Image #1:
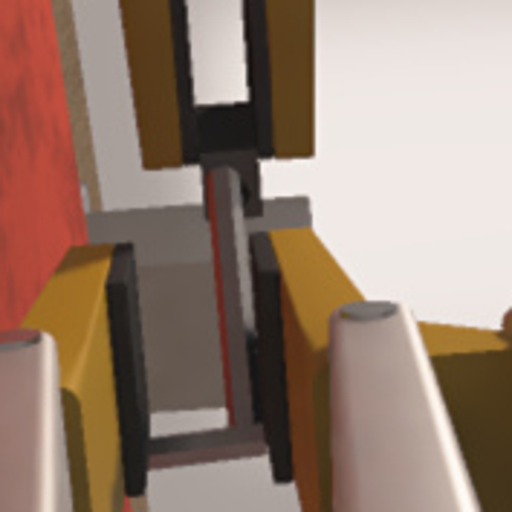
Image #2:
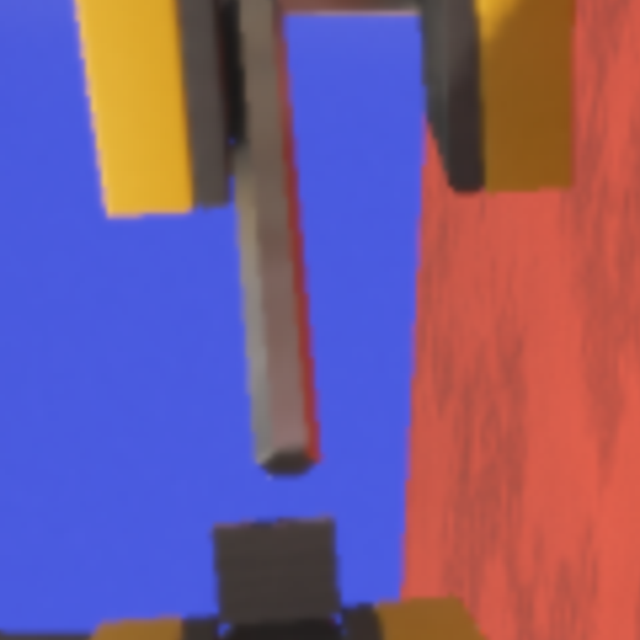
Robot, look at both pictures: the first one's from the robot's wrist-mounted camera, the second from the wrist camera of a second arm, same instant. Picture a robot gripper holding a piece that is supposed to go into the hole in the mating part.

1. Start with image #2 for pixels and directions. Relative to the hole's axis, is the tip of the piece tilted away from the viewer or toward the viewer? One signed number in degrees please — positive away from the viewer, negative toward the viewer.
-31
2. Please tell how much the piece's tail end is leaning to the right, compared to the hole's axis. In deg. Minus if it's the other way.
0
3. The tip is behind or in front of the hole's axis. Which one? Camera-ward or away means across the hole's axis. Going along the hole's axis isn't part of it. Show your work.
Image #2: tip at (288,464), hole at (273,521)
Image #1: tip at (222,174), hole at (232,195)
Let g be the gap along the axis, d the offset away from image #2's camera, and s the offset to the right in image #2
s ≈ 1.2 mm
In image #2 it looks 3.4 mm out along the axis: 1.0 g + 0.05 d = 3.4
In image #1 it looks -2.8 mm out along the axis: 0.44 g + 0.9 d - 0.04 s = -2.8
Solving: g = 3.6 mm, d = -4.8 mm
Answer: in front
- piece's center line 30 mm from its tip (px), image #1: (242,388)
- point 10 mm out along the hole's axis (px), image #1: (237,230)
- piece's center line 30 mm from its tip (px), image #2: (257,66)
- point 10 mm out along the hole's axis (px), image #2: (261,363)
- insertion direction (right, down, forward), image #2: [0.07, 0.99, 0.13]
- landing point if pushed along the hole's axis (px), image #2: (293,524)
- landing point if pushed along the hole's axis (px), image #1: (220,162)
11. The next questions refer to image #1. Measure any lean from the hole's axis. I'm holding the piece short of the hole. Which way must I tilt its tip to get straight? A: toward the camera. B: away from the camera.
B
